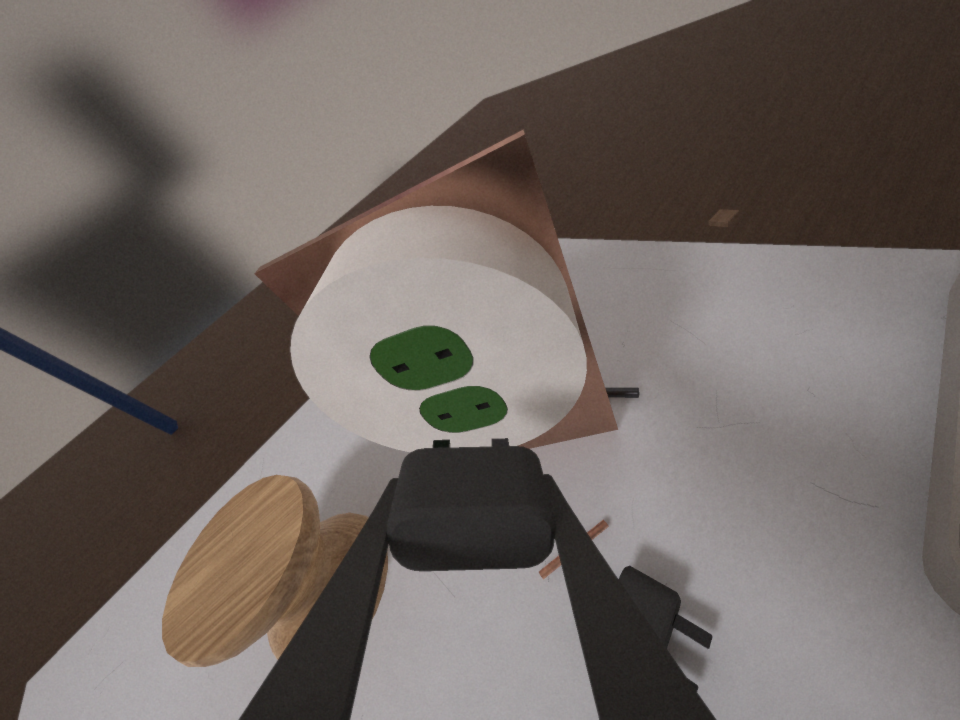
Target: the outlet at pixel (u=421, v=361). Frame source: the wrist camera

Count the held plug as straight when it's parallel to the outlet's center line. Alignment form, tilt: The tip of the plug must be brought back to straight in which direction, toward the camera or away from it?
The tip must be brought back 20° toward the camera.
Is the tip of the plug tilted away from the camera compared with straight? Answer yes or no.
yes
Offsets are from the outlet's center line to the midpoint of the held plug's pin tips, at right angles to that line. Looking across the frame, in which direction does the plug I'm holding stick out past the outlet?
To the right.
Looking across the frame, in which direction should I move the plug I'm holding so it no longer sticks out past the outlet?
To the left.
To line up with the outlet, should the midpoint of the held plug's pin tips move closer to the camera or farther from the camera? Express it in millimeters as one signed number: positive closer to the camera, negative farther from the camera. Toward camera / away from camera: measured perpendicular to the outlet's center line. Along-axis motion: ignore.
+4
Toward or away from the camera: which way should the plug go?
Toward the camera
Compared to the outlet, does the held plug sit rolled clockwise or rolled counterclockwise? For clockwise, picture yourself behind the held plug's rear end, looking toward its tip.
Clockwise
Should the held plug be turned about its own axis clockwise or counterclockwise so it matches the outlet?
Counterclockwise
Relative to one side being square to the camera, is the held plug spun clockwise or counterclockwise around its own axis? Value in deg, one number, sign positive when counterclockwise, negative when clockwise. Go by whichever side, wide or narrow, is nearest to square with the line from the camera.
+1
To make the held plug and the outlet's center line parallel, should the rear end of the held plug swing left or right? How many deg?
0 degrees
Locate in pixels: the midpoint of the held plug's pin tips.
(470, 442)
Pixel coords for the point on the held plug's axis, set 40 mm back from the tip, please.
(472, 534)
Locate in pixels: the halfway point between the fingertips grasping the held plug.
(471, 480)
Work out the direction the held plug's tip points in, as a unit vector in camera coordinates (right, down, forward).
[-0.02, -0.44, 0.90]
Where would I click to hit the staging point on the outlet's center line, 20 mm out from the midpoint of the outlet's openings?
(415, 397)
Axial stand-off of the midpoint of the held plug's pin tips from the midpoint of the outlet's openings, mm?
36 mm
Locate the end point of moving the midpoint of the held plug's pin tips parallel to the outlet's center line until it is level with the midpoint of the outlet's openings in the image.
(472, 371)
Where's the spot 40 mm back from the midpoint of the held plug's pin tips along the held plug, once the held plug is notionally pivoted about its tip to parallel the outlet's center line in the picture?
(467, 558)
